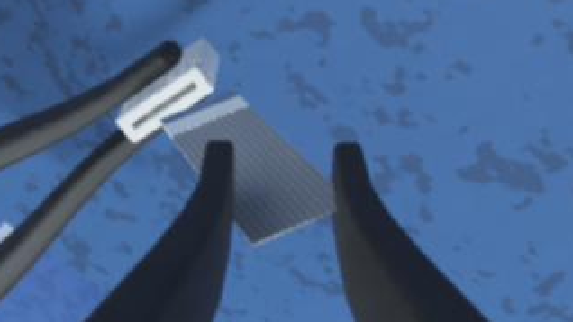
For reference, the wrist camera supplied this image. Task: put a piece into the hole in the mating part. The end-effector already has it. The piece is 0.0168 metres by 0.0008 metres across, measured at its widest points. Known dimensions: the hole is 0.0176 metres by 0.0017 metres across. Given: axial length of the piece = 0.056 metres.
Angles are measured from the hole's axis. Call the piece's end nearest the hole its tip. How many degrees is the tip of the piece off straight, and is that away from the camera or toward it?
7°, away from the camera
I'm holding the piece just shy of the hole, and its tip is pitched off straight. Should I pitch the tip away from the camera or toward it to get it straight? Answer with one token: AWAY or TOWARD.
TOWARD
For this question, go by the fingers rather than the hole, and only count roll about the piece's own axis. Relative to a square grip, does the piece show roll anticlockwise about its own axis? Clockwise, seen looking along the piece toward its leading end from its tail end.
Yes
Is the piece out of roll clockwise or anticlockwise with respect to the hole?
Clockwise
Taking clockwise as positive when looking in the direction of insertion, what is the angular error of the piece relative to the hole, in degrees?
20°
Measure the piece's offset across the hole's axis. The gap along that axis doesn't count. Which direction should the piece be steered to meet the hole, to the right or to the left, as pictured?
It should be steered to the left.
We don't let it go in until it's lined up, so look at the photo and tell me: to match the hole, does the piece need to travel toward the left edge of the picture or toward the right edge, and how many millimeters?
Toward the left edge, 6.8 mm
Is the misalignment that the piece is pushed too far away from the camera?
No
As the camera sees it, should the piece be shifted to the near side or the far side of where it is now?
the far side
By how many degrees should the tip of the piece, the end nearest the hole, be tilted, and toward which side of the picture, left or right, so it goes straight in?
20° to the right
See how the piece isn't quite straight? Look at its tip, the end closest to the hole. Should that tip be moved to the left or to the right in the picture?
Right
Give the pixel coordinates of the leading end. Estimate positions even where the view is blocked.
(196, 105)
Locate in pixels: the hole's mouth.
(163, 106)
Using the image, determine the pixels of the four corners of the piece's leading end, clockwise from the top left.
(158, 118), (232, 89), (233, 93), (160, 122)
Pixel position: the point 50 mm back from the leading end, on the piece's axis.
(287, 207)
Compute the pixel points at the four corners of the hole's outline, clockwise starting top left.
(130, 124), (193, 81), (198, 87), (135, 129)
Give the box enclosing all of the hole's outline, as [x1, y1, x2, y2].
[130, 81, 198, 129]
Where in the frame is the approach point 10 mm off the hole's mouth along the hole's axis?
(158, 122)
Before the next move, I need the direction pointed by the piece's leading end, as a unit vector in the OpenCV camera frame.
[-0.36, -0.41, 0.84]
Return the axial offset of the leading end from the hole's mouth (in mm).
9.9 mm
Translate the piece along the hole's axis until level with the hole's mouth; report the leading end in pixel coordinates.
(200, 89)
